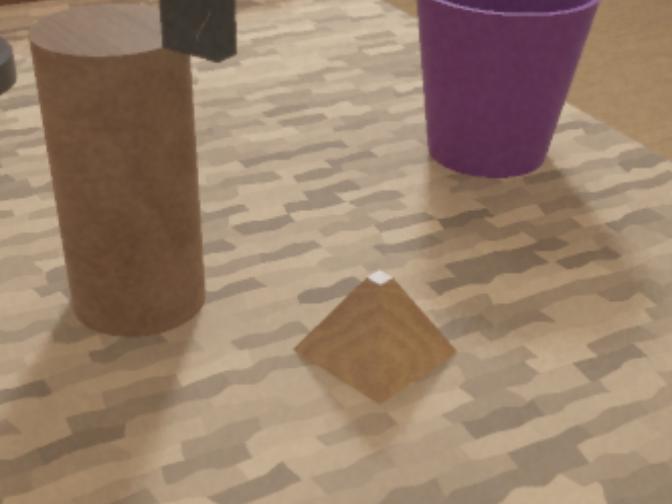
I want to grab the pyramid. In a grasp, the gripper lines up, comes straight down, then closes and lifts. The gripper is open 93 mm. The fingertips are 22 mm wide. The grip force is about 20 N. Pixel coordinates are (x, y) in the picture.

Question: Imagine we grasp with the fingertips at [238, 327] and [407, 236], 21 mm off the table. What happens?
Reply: The fingers miss it, and close on air.
